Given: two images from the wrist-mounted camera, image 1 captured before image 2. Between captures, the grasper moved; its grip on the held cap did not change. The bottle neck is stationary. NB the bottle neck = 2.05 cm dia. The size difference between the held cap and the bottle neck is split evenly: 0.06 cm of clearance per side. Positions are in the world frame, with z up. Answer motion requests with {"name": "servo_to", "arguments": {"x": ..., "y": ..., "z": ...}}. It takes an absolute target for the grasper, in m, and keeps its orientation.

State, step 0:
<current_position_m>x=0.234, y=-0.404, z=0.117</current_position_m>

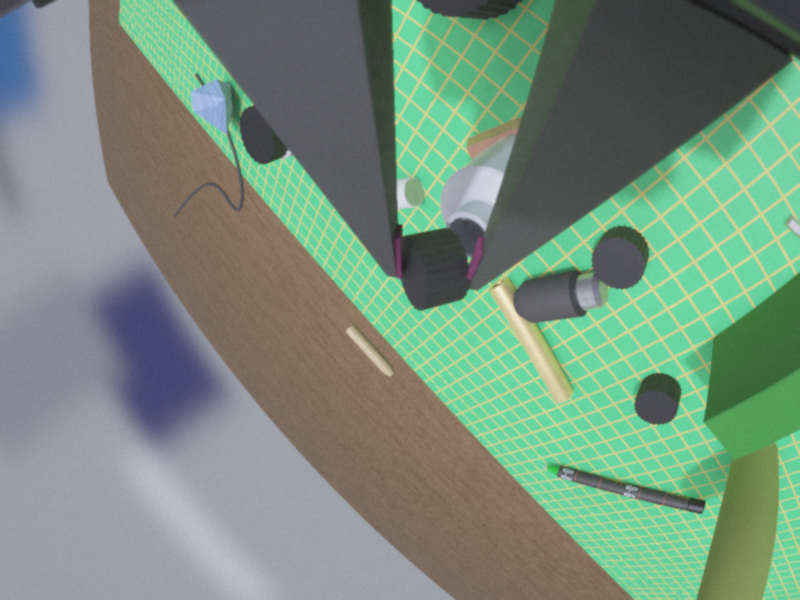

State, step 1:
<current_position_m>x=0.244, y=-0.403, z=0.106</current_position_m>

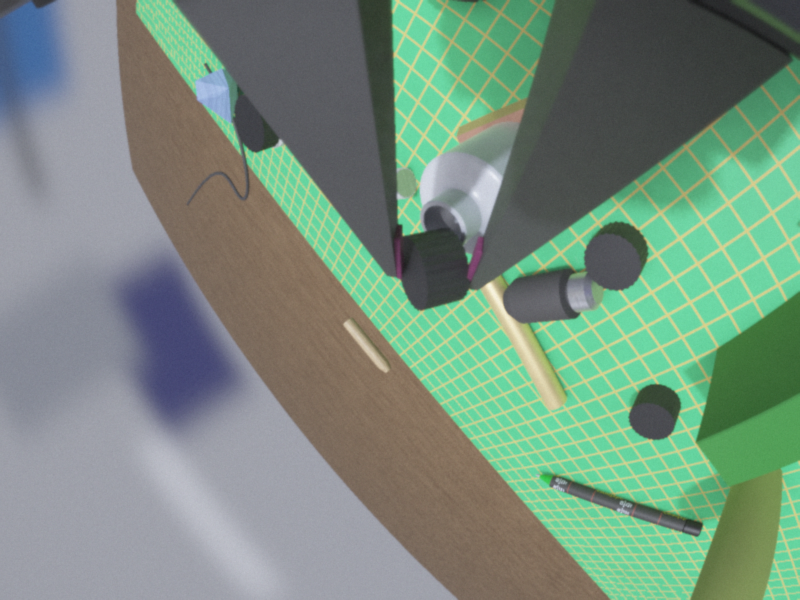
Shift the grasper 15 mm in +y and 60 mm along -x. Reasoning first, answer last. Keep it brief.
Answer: Now at x=0.244, y=-0.403, z=0.106
Move by x=-0.060, y=0.015, z=0.000
x: 0.244 - 0.060 = 0.184
y: -0.403 + 0.015 = -0.388
z: 0.106 + 0.000 = 0.106
Answer: {"name": "servo_to", "arguments": {"x": 0.184, "y": -0.388, "z": 0.106}}
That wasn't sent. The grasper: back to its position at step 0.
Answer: {"name": "servo_to", "arguments": {"x": 0.234, "y": -0.404, "z": 0.117}}
